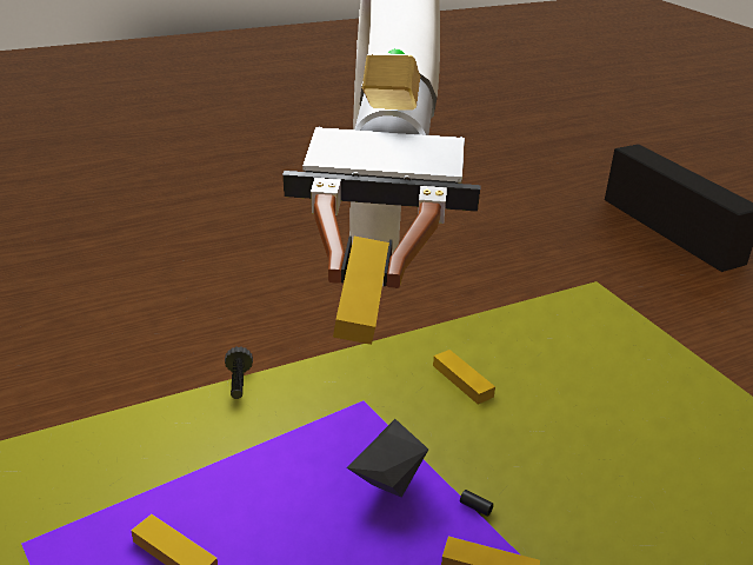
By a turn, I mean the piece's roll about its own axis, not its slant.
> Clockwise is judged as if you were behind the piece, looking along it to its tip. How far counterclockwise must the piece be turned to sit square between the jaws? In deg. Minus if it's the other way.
-8
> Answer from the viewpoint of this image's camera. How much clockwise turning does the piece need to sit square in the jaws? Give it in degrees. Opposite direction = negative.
-8
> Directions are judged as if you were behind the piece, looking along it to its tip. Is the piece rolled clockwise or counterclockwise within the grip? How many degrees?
Counterclockwise, 8°
